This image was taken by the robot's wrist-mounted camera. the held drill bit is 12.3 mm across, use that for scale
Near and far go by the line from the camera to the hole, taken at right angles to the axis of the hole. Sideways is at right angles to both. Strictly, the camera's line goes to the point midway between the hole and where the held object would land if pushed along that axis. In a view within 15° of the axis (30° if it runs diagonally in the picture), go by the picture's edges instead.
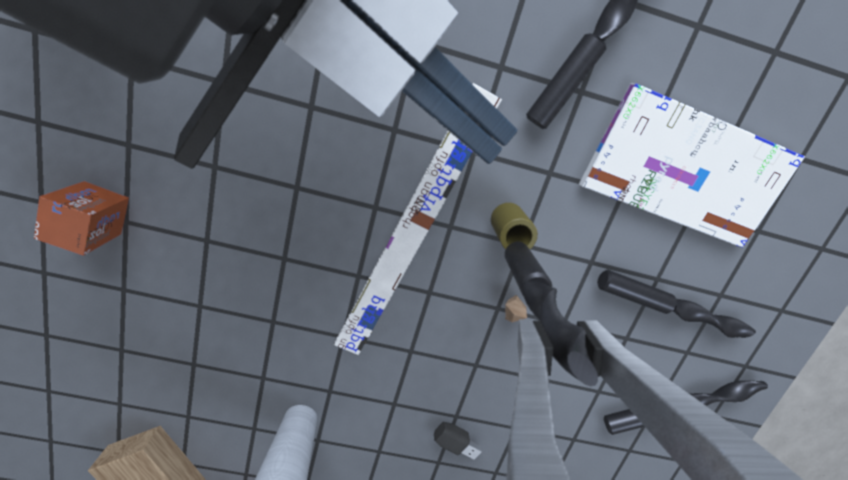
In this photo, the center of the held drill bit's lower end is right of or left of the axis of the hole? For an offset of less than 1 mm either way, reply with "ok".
left

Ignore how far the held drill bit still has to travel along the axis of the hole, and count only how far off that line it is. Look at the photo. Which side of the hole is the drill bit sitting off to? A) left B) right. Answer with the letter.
A

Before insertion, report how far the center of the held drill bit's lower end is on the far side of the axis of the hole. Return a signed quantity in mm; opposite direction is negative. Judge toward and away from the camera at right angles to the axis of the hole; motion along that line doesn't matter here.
5.2

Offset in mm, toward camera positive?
-5.2 mm

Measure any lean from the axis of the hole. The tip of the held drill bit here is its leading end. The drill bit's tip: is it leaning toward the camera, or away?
away

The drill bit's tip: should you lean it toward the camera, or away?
toward

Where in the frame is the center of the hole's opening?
(519, 236)

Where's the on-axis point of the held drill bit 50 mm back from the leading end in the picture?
(540, 294)

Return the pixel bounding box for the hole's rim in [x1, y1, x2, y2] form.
[505, 224, 532, 249]

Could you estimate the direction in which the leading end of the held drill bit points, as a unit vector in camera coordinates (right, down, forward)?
[0.03, -0.28, 0.96]

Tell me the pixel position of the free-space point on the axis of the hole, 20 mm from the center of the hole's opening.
(529, 253)

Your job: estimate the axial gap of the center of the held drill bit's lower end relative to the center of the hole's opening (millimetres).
3.3 mm

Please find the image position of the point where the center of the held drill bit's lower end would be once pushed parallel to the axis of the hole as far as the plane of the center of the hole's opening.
(515, 250)
